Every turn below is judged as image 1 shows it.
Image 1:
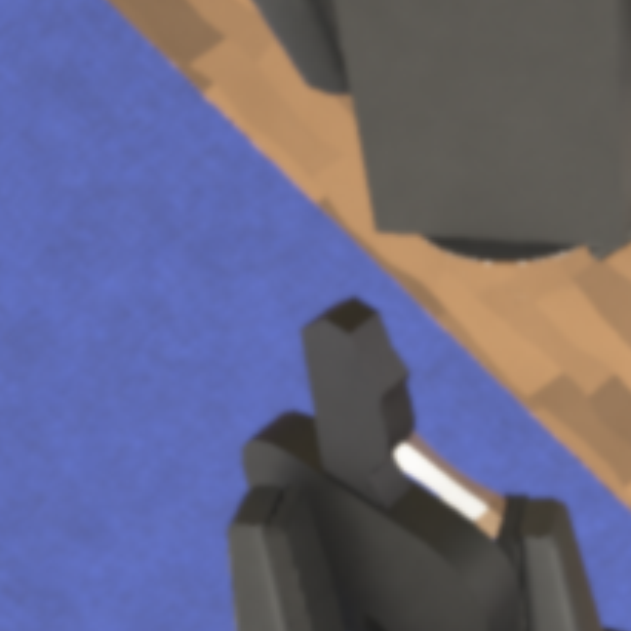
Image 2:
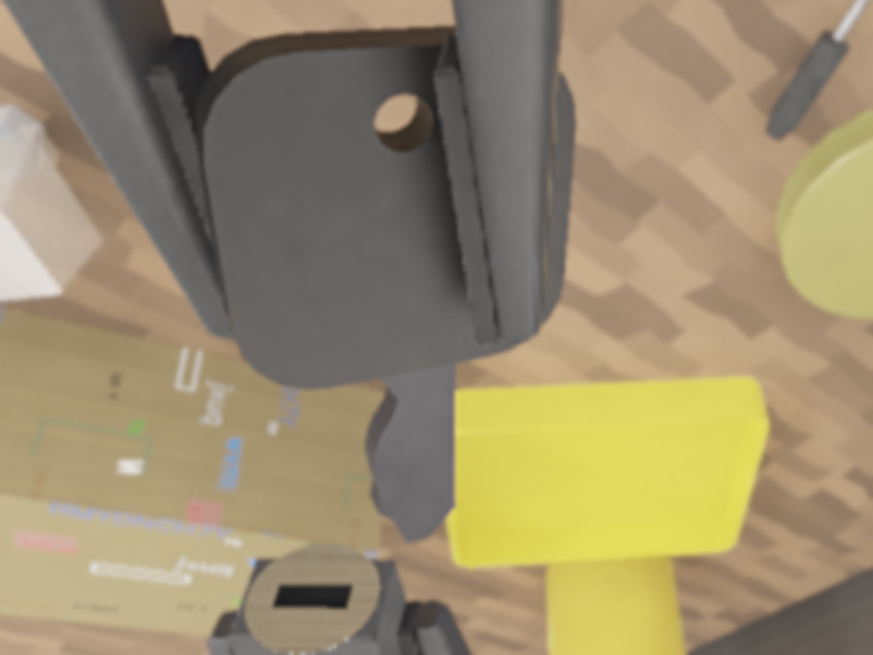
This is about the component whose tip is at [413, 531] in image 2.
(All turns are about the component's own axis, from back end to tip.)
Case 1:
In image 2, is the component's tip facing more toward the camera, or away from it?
away
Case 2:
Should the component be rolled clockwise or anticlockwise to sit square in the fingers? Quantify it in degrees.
29° anticlockwise
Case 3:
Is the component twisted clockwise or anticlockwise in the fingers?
clockwise
